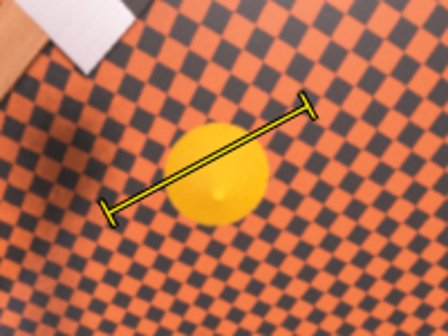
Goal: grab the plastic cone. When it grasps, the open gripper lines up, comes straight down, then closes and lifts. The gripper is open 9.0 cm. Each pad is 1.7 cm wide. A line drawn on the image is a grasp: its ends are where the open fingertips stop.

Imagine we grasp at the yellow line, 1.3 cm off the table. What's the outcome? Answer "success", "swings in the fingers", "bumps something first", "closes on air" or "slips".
slips
